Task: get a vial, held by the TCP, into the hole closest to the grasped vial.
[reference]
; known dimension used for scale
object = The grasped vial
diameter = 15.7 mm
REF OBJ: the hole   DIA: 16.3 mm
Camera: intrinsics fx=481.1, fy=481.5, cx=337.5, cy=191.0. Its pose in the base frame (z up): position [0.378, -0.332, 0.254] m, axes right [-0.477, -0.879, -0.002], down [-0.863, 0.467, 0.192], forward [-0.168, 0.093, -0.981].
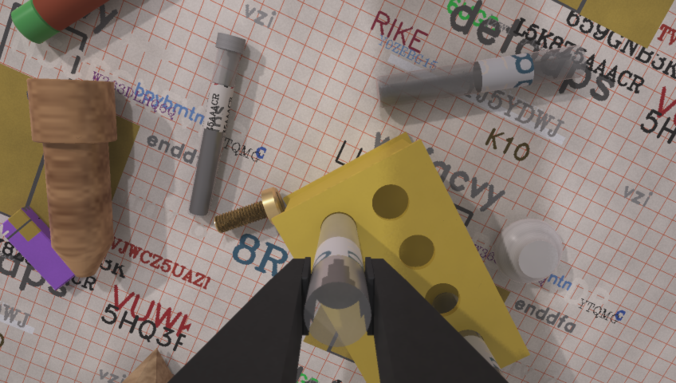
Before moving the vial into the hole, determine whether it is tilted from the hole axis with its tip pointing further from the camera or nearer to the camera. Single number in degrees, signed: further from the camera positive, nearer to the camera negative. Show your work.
If it were straight, the vial would be seen about 16° from end-on
It's seen about 11° from end-on
Its back end leans 16 - 11 = 5° nearer to the camera, so its tip points further from the camera
Answer: 5
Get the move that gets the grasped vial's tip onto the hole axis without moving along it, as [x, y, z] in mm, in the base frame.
[-0.1, 0.1, 0.0]
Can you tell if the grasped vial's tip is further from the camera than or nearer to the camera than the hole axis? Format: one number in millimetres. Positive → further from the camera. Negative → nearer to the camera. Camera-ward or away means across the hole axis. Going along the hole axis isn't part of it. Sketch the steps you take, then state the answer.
Tip at (338, 230), hole at (338, 229)
Gap along the axis ≈ 1.8 mm
Pushed straight in, it lands at (338, 229)
Its miss has a component of 0.3 px nearer to the camera
Scale that way ≈ 2.18 px/mm
Offset = 0.3 / 2.18 = 0.1 mm
Answer: -0.1
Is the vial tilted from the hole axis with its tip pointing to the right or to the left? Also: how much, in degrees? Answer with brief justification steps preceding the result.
Tip at (338, 230)
50 mm back along its center line: (338, 259)
If it were straight, that would be at (338, 271)
The difference has a component of 0.5 px to the left
At about 2.97 px/mm, that's 0.5 / 2.97 = 0.2 mm
Its back end leans asin(0.2 / 50) = 0° that way
Answer: 0°
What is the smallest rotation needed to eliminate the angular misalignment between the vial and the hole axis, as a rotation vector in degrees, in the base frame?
[-2, -4, 0]
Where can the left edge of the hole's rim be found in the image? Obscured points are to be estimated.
(320, 229)
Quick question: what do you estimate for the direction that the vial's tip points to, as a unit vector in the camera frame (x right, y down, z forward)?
[0.00, -0.11, 0.99]
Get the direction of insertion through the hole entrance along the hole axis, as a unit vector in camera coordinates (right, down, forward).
[0.00, -0.19, 0.98]
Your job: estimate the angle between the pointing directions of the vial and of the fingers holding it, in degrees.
7
